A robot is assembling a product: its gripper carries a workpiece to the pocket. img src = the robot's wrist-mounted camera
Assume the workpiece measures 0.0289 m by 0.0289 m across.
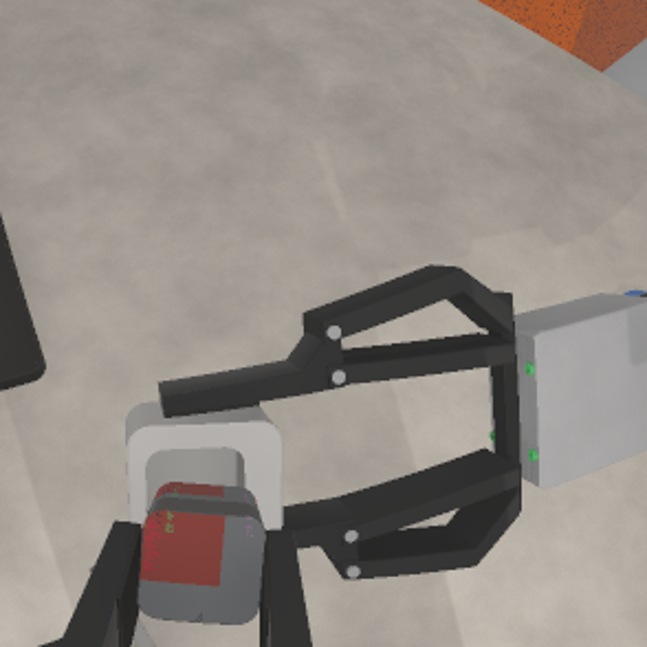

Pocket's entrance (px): [195, 493]
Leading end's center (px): [203, 531]
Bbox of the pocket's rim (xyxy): [144, 445, 244, 538]
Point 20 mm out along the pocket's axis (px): [203, 518]
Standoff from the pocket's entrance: 17.9 mm
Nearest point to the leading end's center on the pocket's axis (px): [202, 515]
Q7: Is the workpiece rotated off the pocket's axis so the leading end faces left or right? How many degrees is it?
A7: 5° right
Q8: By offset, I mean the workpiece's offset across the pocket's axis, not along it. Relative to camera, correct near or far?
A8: Near
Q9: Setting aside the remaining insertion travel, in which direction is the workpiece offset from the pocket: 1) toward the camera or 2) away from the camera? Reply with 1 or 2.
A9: 2
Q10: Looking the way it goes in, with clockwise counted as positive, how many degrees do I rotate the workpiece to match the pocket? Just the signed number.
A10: -6
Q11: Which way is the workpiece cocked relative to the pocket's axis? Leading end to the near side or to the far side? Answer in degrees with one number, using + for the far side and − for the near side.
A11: 12
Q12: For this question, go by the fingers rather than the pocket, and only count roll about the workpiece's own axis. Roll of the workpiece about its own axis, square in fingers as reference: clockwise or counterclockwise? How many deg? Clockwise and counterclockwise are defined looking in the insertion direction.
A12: 2° clockwise
